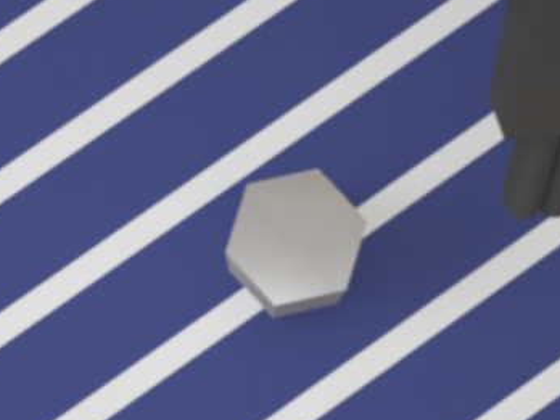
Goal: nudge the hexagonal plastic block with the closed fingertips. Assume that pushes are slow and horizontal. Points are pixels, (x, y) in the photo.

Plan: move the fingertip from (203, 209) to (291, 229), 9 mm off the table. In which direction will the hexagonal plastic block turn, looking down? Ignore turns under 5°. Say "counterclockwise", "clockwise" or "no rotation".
clockwise
